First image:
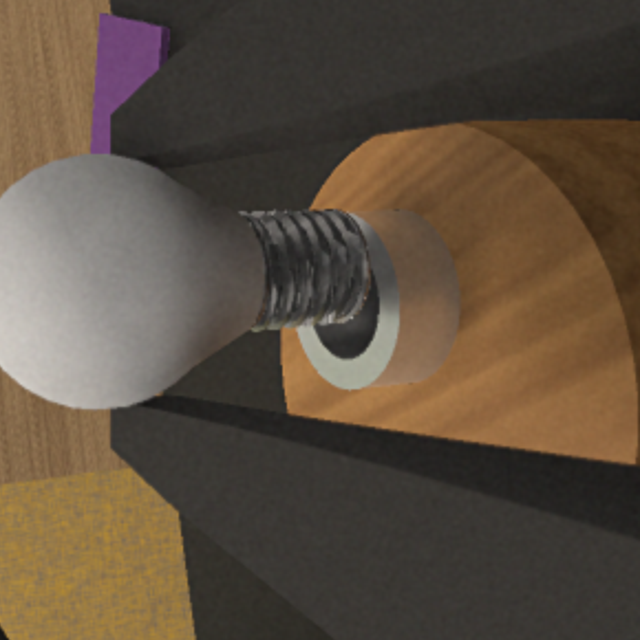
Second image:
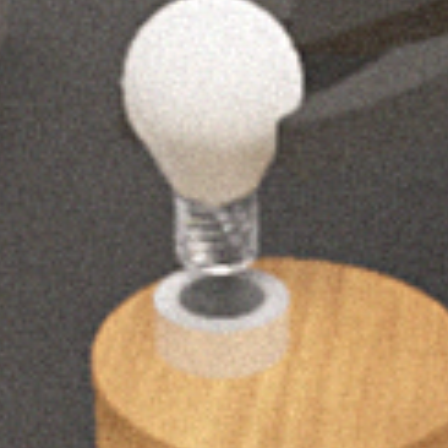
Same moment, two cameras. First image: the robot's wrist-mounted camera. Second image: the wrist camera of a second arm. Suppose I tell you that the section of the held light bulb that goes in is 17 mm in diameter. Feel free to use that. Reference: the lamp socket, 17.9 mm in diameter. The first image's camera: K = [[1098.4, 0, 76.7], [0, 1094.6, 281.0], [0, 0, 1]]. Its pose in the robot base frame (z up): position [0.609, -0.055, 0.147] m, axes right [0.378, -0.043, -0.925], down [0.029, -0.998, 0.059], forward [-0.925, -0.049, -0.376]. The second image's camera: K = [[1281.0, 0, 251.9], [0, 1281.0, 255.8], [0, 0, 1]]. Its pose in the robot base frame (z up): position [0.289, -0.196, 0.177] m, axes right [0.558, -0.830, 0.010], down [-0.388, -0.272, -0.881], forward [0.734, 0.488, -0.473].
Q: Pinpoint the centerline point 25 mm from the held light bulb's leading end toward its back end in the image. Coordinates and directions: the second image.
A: (214, 144)
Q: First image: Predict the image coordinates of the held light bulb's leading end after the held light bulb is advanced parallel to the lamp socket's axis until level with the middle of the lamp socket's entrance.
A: (367, 264)
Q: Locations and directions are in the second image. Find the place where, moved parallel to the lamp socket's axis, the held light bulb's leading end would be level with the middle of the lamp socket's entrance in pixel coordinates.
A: (217, 276)
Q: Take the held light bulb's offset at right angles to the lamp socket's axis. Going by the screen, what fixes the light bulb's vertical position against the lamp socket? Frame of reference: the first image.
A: Bring it lower
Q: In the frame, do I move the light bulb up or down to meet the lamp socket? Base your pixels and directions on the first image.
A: down
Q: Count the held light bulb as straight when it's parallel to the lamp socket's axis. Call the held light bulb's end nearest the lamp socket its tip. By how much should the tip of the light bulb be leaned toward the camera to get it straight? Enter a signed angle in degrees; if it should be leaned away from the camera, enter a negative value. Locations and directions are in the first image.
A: -2°
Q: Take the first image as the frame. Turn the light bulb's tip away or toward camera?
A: away
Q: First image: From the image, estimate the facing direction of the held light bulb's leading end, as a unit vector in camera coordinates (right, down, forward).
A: [0.94, -0.06, 0.34]
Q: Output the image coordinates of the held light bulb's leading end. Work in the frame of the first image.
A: (339, 265)
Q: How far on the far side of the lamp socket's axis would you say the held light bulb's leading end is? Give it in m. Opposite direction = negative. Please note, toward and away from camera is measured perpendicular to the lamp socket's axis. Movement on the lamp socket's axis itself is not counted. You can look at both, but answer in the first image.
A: -0.007
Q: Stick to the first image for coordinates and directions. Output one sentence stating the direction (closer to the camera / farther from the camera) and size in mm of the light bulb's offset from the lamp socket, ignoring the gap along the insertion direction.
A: The light bulb is 7 mm closer to the camera.
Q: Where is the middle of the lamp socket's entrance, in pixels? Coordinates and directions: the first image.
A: (341, 300)
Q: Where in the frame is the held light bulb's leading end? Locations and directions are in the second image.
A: (217, 255)
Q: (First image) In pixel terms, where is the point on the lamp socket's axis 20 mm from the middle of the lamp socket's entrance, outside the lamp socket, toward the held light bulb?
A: (226, 309)
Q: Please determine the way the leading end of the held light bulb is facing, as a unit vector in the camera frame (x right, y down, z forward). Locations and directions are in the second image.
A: [0.01, 0.86, 0.51]
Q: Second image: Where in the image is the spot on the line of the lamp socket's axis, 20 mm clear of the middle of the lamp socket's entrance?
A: (221, 207)
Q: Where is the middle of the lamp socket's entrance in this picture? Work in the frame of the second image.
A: (221, 296)
